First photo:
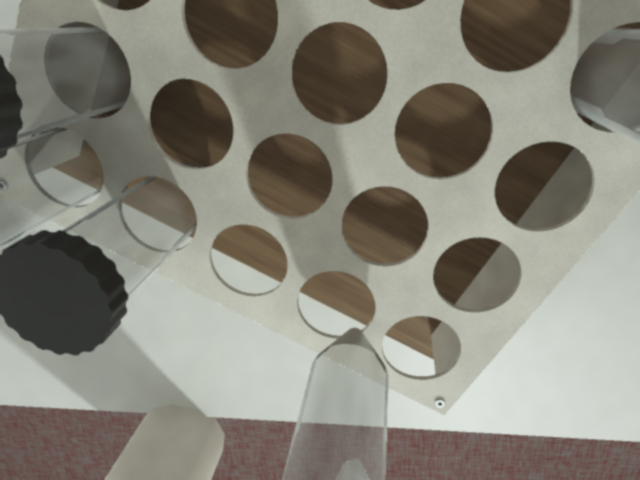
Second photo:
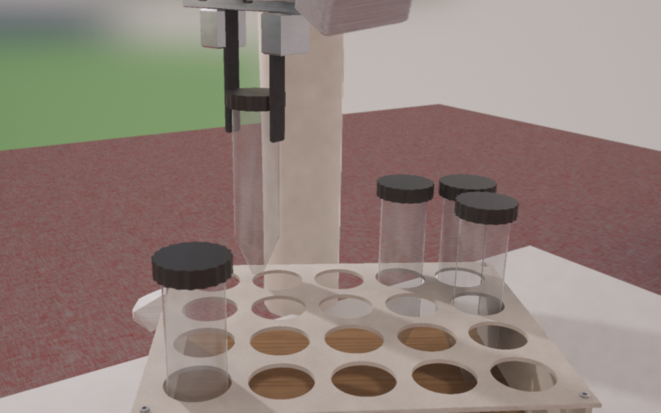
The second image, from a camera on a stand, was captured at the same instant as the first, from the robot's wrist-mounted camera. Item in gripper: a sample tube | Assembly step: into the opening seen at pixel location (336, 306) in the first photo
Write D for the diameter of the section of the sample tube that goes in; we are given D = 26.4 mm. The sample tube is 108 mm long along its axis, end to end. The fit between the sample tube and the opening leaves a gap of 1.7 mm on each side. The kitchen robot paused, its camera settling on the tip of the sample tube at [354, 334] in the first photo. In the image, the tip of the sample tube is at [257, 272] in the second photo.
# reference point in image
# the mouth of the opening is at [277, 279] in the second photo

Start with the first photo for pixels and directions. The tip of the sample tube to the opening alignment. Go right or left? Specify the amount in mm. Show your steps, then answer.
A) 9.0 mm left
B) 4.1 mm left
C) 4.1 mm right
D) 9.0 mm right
Tip at [354, 334], opening at [336, 306]
Gap along the axis ≈ 1.7 mm
Pushed straight in, it lands at [355, 332]
Its miss has a component of 23.7 px right
Scale that way ≈ 2.64 px/mm
Offset = 23.7 / 2.64 = 9.0 mm
Answer: A
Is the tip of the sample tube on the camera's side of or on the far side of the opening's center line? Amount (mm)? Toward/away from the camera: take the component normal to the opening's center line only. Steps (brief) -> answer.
The first photo: tip at [354, 334], opening at [336, 306]
The second photo: tip at [257, 272], opening at [277, 279]
Let g be the gap along the axis, d the offset away from the first photo's camera, and s the offset to the right in the first photo
s ≈ 9.0 mm
In the first photo it looks 9.0 mm out along the axis: 0.54 g + 0.84 d - 0.04 s = 9.0
In the second photo it looks 4.2 mm out along the axis: 0.92 g + 0.38 d - 0.14 s = 4.2
Solving: g = 1.8 mm, d = 10.0 mm
Answer: far side, 10.0 mm
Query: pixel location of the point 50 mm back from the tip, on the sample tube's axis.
[340, 437]
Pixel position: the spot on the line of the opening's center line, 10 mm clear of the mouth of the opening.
[332, 320]
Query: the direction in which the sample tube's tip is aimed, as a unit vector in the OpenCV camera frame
[0.14, -0.42, 0.90]
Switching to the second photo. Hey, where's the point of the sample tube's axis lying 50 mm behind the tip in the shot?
[256, 192]
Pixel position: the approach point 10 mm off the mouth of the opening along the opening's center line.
[277, 264]
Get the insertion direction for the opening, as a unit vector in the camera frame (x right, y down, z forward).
[-0.02, 0.95, 0.31]
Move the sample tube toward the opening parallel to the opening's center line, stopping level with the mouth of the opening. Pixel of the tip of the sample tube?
[257, 275]
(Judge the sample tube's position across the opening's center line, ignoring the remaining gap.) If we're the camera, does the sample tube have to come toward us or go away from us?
toward us
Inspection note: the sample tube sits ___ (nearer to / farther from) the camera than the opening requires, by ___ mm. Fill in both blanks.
Farther from, 6.6 mm
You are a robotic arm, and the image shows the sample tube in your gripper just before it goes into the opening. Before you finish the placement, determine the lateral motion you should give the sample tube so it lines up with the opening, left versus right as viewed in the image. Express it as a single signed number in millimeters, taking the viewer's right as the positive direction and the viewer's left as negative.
+11.8 mm
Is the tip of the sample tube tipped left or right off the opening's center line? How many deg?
0°
